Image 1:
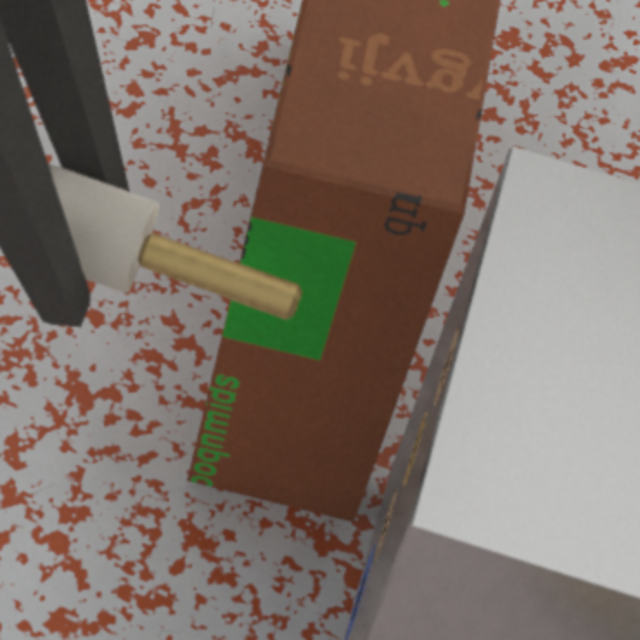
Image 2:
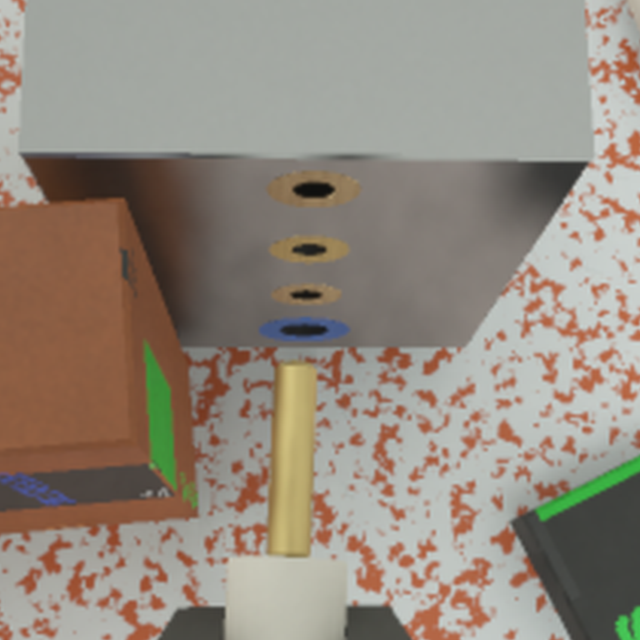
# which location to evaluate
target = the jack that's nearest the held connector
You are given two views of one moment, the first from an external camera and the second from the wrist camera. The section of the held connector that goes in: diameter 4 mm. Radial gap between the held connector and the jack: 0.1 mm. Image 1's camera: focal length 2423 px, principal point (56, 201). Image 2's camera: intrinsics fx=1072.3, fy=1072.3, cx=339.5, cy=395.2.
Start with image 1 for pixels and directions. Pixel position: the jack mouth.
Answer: (447, 365)
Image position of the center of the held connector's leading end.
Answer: (297, 304)
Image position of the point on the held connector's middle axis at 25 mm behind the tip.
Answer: (82, 226)
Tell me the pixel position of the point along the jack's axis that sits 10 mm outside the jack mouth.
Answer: (357, 337)
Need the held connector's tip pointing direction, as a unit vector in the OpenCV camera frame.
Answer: [0.93, 0.33, -0.14]
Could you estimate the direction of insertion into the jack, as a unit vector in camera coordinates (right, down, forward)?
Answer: [0.95, 0.29, -0.12]
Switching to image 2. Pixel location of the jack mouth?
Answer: (313, 189)
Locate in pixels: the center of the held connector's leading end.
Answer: (296, 364)
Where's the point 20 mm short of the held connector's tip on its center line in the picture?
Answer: (287, 584)
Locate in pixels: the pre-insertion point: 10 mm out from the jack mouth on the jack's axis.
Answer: (315, 290)
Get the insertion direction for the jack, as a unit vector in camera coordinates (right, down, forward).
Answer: [-0.02, -0.98, 0.20]
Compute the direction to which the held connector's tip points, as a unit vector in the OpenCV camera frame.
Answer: [0.03, -0.98, 0.22]
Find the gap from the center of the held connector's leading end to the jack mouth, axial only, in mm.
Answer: 17 mm
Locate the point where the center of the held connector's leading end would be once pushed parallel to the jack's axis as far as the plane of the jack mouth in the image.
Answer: (294, 188)
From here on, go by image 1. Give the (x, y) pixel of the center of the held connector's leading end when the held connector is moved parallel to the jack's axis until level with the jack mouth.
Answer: (451, 351)
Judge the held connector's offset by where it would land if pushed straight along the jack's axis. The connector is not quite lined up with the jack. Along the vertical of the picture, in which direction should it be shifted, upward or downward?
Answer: Downward
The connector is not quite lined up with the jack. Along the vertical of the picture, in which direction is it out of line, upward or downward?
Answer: Upward
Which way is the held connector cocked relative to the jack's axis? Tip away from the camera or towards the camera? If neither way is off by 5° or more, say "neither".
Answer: neither
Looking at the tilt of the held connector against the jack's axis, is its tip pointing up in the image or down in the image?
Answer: Down
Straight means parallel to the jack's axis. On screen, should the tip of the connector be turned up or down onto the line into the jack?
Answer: up
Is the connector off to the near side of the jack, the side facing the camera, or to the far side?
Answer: far
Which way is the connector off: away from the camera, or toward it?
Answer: away
